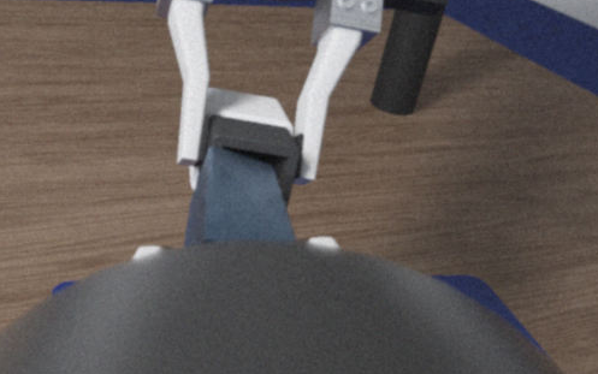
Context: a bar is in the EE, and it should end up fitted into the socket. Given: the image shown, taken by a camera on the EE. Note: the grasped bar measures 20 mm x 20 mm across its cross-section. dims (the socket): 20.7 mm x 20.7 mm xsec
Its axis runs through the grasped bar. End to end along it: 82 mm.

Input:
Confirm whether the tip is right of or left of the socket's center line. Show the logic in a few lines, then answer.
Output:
Tip at (231, 187), socket at (249, 182)
Gap along the axis ≈ 10.4 mm
Pushed straight in, it lands at (228, 174)
Its miss has a component of 17.7 px left
Scale that way ≈ 3.27 px/mm
Offset = 17.7 / 3.27 = 5.4 mm
Final answer: left

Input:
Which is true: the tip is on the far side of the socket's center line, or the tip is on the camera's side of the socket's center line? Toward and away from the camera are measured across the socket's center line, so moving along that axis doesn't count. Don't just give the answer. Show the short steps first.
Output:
Tip at (231, 187), socket at (249, 182)
Gap along the axis ≈ 10.4 mm
Pushed straight in, it lands at (228, 174)
Its miss has a component of 13.2 px towards the camera
Scale that way ≈ 3.04 px/mm
Offset = 13.2 / 3.04 = 4.3 mm
Final answer: camera's side

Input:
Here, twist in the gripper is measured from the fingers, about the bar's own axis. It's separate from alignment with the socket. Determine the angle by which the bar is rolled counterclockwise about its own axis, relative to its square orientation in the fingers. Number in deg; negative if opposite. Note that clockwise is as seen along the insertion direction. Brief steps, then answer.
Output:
Across its tip, its midline runs from (199, 176) to (264, 198)
Square in the fingers, that would run from (197, 189) to (265, 185)
So it's rolled about 22° clockwise
Final answer: -22

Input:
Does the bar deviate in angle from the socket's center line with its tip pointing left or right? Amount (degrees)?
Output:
right, 2°

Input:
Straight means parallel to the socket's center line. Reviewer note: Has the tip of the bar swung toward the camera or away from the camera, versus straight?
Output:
The tip has swung 8° away from the camera.

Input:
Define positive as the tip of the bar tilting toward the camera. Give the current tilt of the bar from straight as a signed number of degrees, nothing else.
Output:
-8

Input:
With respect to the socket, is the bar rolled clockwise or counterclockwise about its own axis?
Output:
clockwise

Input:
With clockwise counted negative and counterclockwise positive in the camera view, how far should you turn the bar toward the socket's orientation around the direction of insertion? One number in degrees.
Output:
+8°

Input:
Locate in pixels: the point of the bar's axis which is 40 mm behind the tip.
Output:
(234, 231)

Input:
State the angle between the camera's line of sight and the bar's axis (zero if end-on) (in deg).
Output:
15°

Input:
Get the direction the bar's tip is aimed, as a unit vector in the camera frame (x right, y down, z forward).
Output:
[0.04, -0.13, 0.99]

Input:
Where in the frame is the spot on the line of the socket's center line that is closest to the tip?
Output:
(252, 196)

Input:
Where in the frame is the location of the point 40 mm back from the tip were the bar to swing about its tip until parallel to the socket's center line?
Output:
(246, 252)

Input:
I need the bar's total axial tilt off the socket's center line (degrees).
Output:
9°
